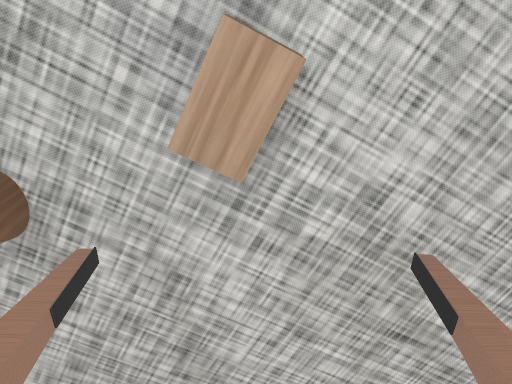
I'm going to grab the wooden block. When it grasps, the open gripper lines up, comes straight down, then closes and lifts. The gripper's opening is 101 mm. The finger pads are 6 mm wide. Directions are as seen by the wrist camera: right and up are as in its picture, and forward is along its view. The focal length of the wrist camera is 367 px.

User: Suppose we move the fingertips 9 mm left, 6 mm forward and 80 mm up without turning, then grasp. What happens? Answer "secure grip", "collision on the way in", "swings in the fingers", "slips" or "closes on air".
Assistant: slips
